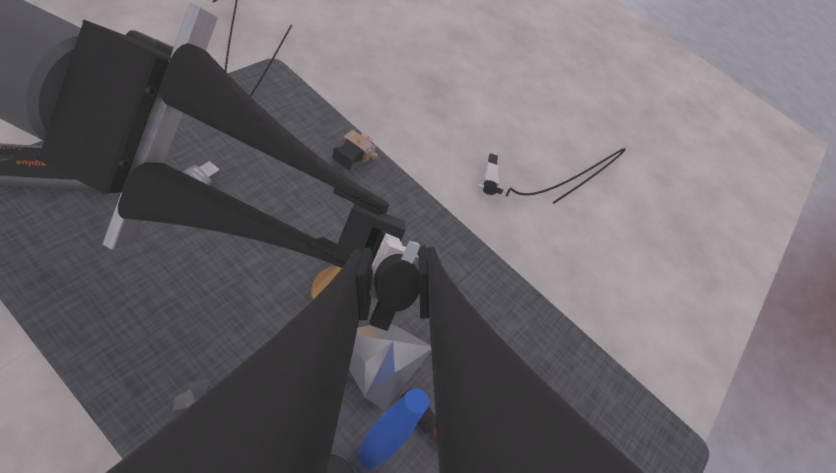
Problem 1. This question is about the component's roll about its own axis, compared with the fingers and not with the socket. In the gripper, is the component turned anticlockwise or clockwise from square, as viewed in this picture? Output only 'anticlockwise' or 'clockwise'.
clockwise
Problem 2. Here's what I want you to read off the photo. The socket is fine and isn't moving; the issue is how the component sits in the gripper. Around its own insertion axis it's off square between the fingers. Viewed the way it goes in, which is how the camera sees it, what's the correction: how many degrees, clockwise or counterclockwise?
25 degrees counterclockwise
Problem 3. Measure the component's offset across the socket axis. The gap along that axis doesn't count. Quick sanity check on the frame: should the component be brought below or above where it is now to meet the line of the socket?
Below
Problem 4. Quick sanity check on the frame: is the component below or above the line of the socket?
Above
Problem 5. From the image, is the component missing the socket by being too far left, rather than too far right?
No
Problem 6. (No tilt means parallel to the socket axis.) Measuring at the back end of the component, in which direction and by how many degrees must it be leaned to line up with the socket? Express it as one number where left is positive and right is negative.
+7°
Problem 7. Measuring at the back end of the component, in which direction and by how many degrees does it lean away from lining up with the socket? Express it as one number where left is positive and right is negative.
-7°
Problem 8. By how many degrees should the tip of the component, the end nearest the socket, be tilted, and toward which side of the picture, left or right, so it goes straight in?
7° to the right
